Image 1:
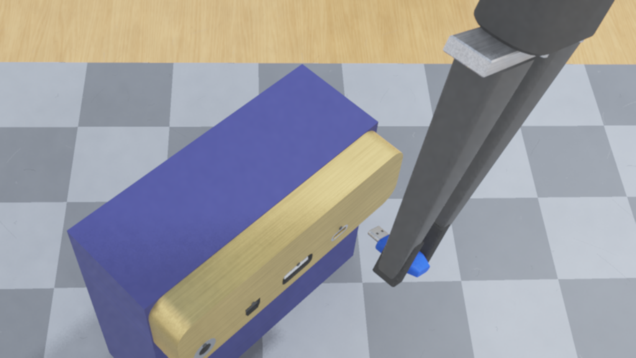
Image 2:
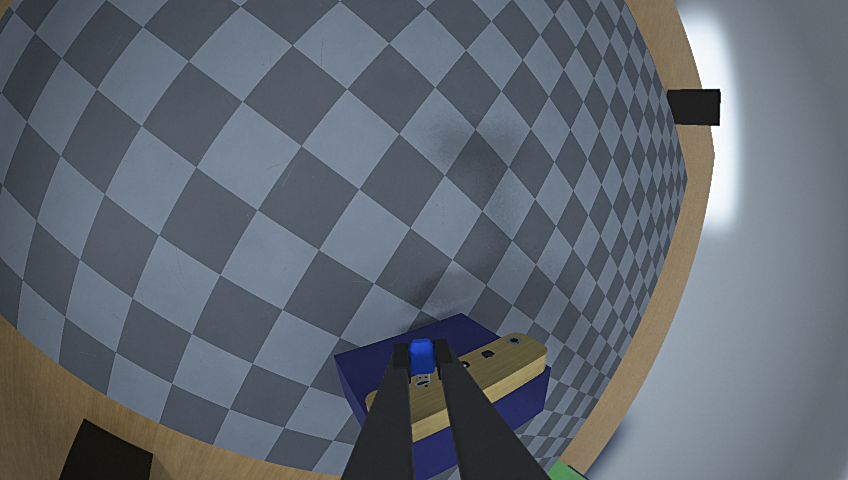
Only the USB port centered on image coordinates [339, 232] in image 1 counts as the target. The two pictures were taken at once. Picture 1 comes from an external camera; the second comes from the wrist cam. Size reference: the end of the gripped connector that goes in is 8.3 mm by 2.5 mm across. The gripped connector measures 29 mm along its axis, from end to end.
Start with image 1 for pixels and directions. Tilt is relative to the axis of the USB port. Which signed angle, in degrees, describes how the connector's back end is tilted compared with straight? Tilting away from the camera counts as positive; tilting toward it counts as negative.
-2°

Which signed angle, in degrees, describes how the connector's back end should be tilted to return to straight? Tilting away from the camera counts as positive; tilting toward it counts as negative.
+2°

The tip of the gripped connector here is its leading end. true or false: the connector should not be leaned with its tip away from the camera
true

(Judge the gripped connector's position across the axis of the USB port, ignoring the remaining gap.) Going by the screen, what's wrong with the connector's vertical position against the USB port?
It's high

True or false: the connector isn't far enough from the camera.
True

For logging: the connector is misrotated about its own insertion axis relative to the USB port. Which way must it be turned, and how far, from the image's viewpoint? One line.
counterclockwise 25 degrees

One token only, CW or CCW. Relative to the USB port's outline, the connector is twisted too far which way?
CW
